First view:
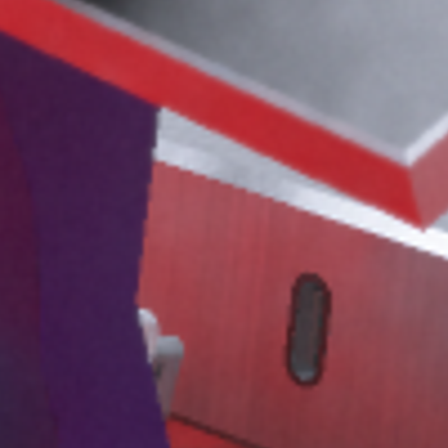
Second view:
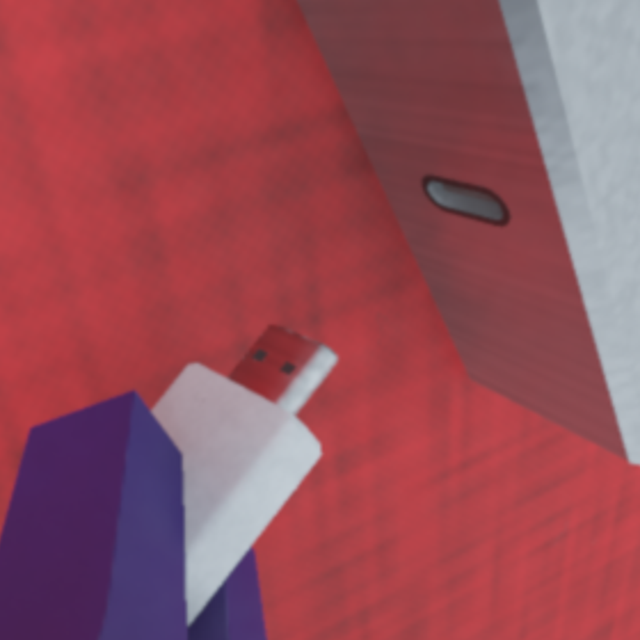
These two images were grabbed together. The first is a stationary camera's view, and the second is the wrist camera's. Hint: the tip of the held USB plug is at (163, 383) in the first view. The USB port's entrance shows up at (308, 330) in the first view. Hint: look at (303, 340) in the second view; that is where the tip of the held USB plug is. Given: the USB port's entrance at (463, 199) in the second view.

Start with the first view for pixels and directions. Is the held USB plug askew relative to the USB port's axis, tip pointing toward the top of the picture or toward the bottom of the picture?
down
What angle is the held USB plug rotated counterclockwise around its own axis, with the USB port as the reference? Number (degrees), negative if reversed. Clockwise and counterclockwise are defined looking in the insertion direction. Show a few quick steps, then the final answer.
Across its tip, its midline runs from (151, 431) to (176, 336)
Matched to the USB port, that would run from (154, 432) to (173, 335)
So it's rolled about 4° clockwise
Final answer: -4
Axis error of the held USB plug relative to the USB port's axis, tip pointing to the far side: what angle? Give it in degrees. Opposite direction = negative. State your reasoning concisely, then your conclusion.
If it were straight, the held USB plug would be seen about 43° from end-on
It's seen about 35° from end-on
Its tail end leans 43 - 35 = 8° to the near side, so its tip points to the far side
Final answer: 8
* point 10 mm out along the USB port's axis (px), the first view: (231, 353)
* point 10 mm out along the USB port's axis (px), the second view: (380, 276)
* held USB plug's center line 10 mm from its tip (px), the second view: (233, 429)
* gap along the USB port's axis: 18.6 mm
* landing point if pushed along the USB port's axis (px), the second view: (457, 199)
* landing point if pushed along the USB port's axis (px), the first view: (308, 340)
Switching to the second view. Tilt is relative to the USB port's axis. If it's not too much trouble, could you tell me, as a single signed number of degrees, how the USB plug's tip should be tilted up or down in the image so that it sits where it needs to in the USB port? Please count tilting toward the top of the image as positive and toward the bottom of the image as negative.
-9°
